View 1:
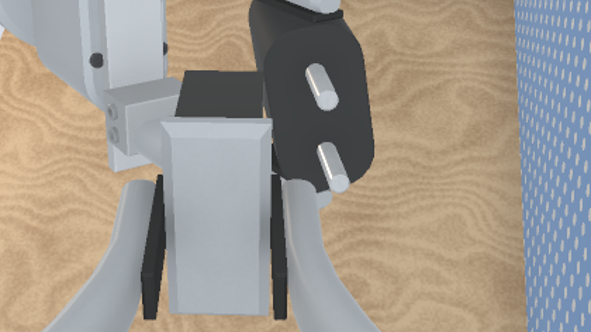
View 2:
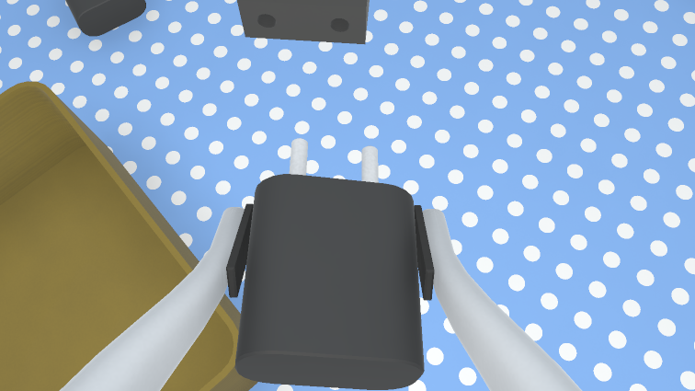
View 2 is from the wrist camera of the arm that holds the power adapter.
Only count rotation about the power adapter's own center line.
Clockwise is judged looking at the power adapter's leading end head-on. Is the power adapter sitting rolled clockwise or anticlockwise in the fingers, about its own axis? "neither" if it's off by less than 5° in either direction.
anticlockwise
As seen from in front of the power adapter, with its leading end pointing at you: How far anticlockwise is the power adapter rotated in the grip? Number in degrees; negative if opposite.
9
